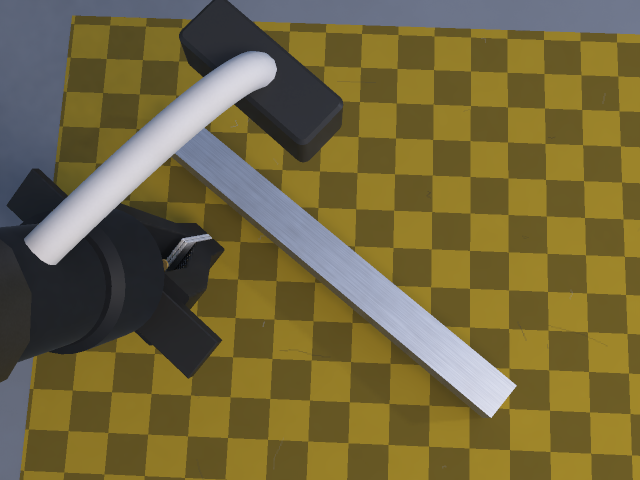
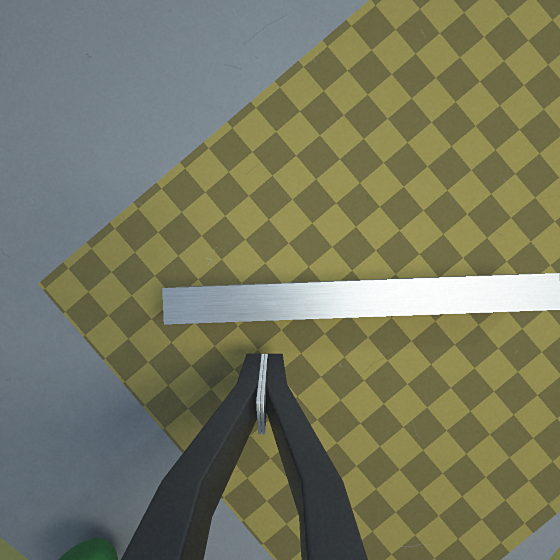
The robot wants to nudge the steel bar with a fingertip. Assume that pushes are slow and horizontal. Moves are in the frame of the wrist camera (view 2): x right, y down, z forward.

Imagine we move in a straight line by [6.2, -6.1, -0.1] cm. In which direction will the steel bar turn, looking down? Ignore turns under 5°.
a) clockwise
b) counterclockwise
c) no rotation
a

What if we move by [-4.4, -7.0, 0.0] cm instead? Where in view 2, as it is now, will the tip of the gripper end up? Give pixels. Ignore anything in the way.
[196, 257]

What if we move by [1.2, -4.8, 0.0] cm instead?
[284, 292]

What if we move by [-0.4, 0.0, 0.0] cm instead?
[258, 368]
